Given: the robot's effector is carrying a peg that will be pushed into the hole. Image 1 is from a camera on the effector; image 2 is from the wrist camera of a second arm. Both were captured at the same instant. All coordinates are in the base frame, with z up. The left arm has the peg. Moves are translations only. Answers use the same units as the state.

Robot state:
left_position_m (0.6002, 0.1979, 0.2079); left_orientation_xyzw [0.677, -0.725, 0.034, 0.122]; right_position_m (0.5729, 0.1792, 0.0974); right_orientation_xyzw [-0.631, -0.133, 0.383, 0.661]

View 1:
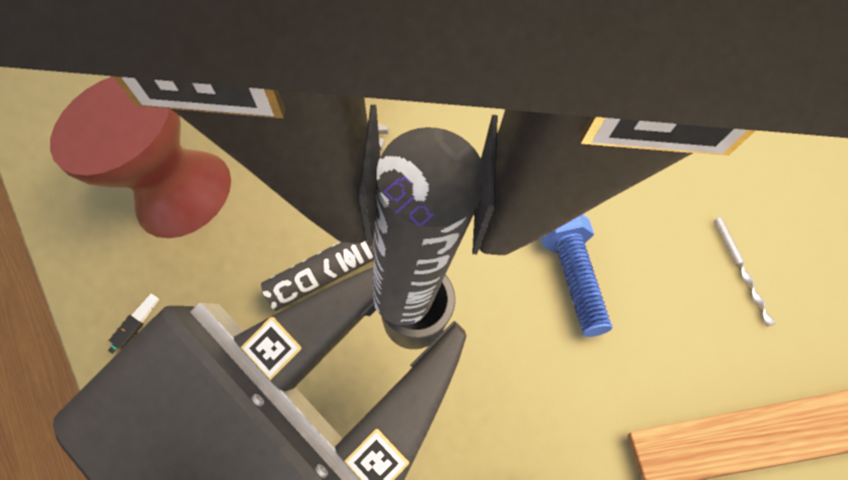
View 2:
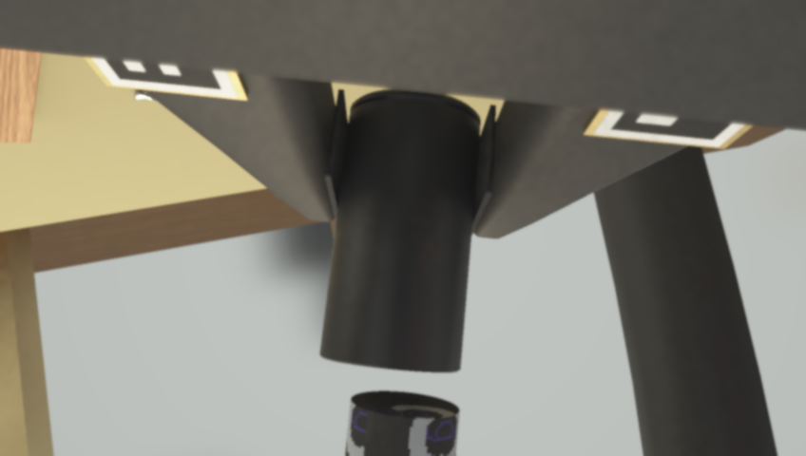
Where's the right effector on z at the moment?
0.0974 m
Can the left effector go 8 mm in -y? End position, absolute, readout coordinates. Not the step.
(0.6002, 0.1899, 0.2079)
